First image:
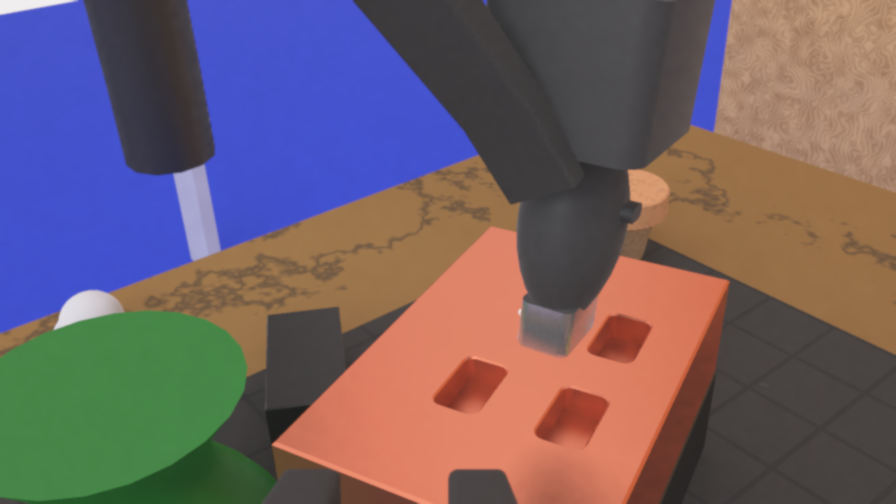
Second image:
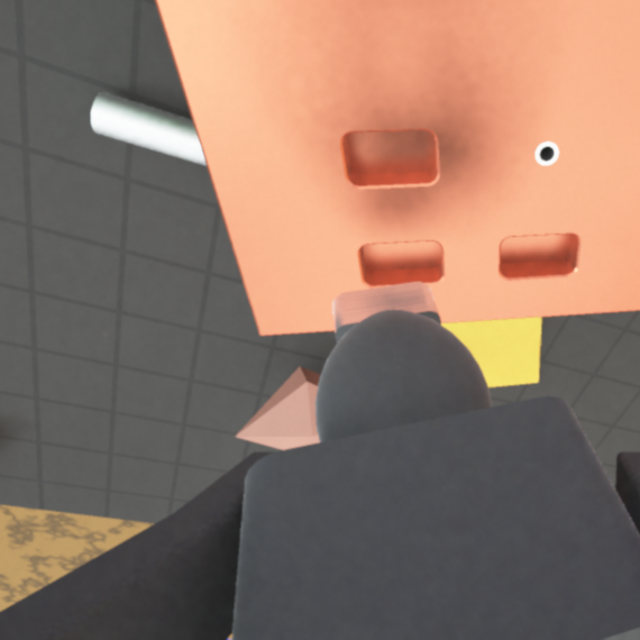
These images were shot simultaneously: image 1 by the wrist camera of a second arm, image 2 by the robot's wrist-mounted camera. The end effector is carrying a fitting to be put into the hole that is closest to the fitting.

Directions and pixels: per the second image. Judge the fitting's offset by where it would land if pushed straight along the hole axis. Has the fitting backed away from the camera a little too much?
No

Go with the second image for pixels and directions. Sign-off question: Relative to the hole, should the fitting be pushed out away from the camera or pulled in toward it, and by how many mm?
Out away from the camera, 4 mm

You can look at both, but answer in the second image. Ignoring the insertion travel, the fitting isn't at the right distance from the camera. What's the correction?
Move it farther from the camera.

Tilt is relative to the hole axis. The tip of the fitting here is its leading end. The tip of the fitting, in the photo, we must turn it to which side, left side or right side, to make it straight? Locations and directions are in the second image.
right

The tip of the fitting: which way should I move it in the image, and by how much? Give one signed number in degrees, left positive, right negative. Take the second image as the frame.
-9°

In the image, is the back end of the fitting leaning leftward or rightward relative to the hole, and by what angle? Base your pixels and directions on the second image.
Rightward, 9°

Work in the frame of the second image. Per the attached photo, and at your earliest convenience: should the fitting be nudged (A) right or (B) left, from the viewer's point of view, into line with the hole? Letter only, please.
A
